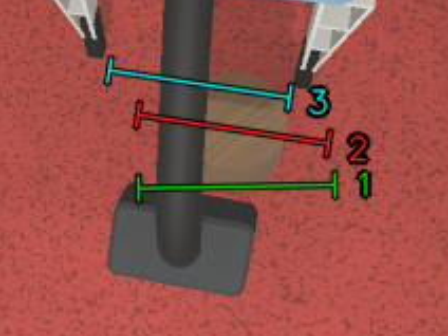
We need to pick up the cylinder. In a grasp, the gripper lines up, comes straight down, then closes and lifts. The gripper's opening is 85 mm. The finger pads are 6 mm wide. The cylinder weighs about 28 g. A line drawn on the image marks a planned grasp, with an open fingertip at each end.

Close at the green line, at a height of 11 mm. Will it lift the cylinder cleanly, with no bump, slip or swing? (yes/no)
no
